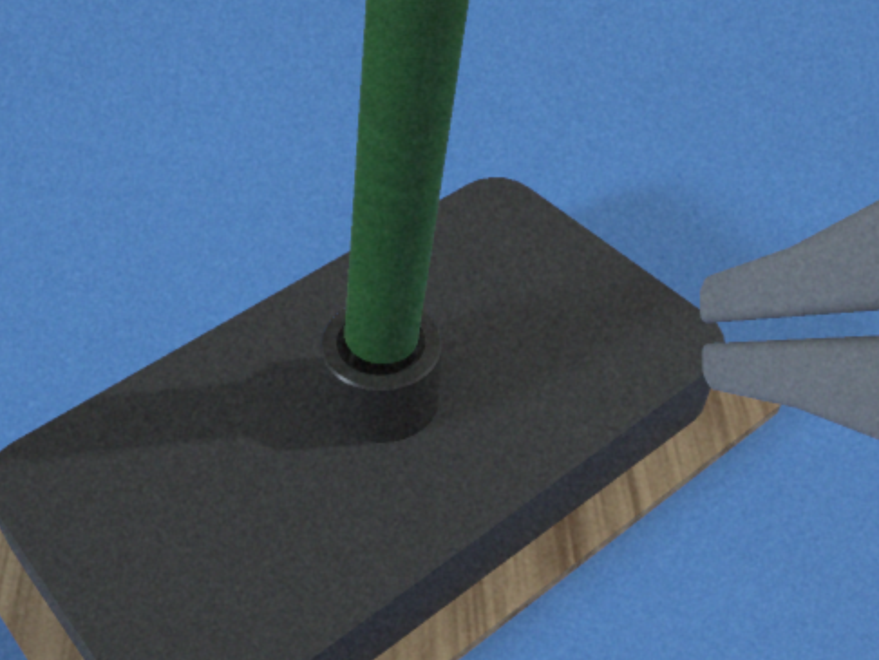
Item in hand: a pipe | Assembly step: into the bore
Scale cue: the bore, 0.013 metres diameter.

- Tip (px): (381, 334)
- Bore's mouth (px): (380, 341)
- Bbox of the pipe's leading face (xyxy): [344, 307, 418, 363]
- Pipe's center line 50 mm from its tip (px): (407, 88)
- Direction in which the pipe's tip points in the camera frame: [-0.04, 0.60, 0.80]
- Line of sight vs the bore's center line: 42°
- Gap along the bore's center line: 1.7 mm
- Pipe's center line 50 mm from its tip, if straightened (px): (376, 79)
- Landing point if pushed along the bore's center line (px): (381, 341)
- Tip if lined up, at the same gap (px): (380, 335)

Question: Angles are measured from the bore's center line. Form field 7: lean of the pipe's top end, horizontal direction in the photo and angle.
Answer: Right, 5°

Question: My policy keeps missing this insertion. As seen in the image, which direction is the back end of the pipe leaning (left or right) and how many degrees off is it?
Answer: Right, 5 degrees

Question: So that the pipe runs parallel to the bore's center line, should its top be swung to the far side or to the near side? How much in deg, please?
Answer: Far side, 2°

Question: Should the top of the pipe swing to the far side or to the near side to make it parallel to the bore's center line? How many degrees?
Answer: Far side, 2°
